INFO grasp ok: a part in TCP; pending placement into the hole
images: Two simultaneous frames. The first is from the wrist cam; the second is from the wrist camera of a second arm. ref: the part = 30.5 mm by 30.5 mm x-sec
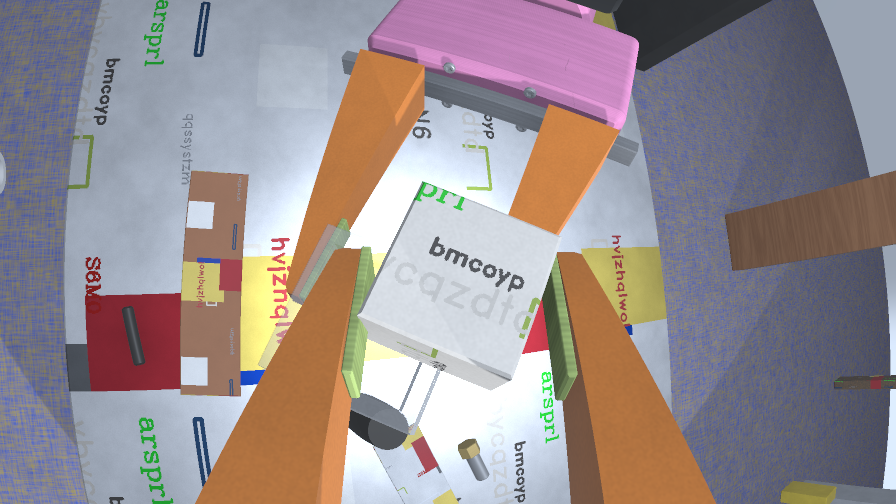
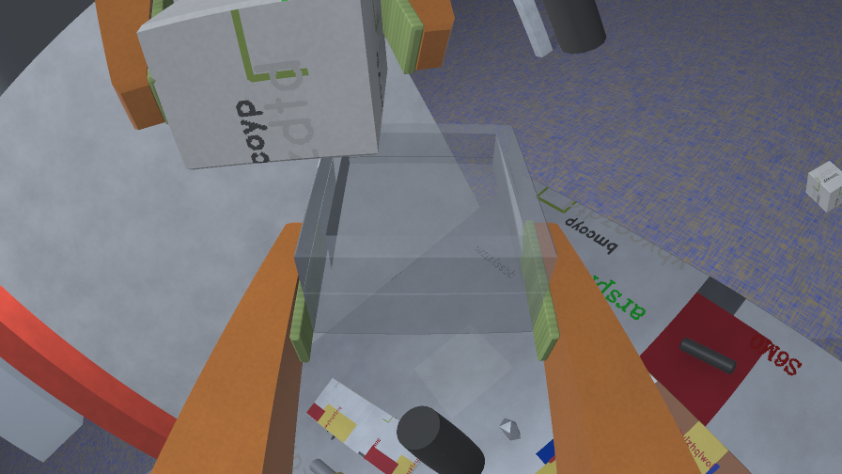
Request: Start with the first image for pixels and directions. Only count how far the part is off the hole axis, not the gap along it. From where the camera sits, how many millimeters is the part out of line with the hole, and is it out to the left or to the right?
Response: 24 mm, to the right
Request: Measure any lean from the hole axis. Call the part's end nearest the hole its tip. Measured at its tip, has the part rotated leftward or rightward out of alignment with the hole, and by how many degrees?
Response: Leftward, 4°
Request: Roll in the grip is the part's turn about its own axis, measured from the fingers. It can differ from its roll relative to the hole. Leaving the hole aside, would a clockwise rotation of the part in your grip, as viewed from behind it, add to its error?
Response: Yes
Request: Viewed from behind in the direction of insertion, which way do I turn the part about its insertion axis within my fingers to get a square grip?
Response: Anticlockwise
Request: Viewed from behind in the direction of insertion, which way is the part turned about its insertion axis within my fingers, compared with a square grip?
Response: Clockwise
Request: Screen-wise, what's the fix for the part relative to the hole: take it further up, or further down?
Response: Take it further up on the screen.
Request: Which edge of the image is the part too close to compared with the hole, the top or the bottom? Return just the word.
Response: bottom
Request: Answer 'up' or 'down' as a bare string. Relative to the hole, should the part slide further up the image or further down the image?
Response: up
